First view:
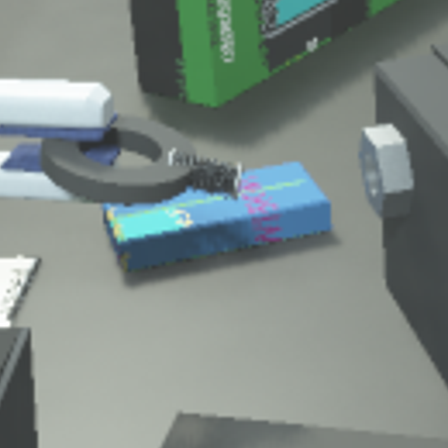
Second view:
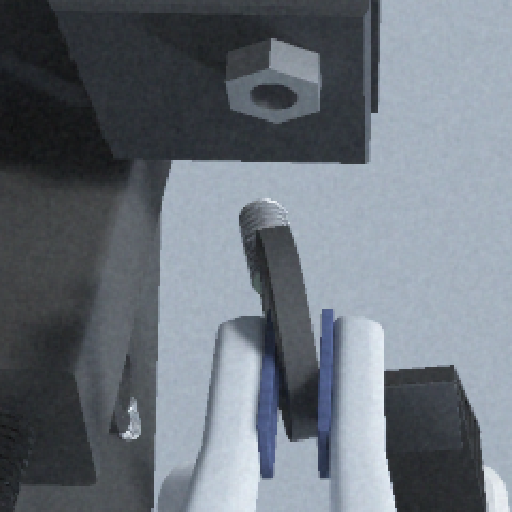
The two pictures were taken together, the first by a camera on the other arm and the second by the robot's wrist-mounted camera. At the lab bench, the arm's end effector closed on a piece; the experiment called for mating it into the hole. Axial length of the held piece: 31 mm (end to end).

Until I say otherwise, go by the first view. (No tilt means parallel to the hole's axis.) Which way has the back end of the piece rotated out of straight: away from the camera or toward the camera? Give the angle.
Away from the camera, 11°

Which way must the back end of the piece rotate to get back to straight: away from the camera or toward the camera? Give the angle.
Toward the camera, 11°

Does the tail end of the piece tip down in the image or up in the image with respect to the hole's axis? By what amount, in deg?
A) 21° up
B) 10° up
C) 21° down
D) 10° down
A

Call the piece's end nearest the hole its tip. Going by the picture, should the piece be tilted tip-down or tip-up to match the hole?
tip-up

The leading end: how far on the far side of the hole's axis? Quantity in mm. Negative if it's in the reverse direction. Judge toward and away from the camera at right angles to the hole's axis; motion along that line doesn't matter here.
3.6

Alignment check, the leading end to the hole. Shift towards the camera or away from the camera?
towards
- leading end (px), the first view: (239, 182)
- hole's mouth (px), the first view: (371, 173)
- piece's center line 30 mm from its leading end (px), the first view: (46, 143)
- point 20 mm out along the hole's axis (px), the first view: (240, 195)
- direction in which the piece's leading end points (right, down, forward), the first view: [0.98, 0.19, -0.09]
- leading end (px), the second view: (262, 215)
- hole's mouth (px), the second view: (273, 96)
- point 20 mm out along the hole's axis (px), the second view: (263, 235)
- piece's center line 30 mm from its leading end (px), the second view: (305, 414)
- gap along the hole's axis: 19.2 mm
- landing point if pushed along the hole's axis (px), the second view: (271, 79)
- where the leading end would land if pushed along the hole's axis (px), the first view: (363, 161)
